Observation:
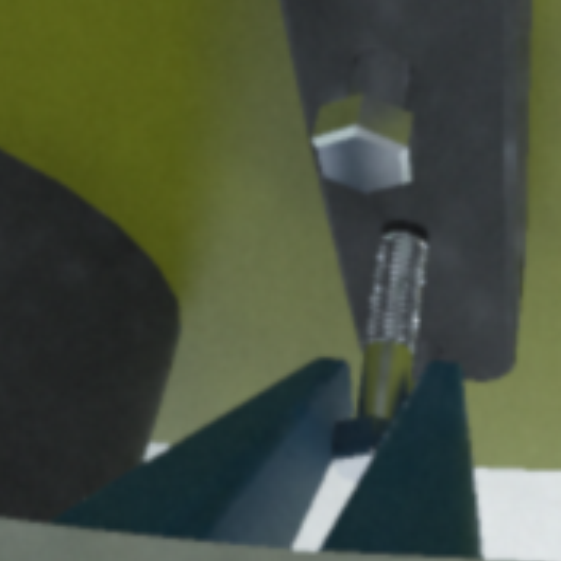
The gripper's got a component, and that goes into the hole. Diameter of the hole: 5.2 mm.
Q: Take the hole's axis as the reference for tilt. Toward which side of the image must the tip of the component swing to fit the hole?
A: Right
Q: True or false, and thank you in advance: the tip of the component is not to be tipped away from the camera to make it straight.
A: True
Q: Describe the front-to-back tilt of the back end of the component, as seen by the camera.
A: Leaning toward the camera
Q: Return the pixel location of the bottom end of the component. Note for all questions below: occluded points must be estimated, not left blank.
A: [403, 245]
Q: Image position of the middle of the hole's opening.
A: [405, 233]
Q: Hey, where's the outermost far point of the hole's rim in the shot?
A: [402, 246]
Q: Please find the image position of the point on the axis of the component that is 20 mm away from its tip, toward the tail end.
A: [380, 417]
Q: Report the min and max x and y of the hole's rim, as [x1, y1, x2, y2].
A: [380, 220, 429, 247]
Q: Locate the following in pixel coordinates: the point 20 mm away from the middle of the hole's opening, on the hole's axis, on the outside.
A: [376, 407]
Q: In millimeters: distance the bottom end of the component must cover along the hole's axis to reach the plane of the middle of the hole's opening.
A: 1.4 mm
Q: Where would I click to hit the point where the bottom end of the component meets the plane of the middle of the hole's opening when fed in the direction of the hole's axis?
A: [405, 234]
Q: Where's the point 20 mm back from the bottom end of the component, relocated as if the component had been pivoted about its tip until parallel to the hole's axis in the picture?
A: [374, 420]
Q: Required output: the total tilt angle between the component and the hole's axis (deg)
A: 3°
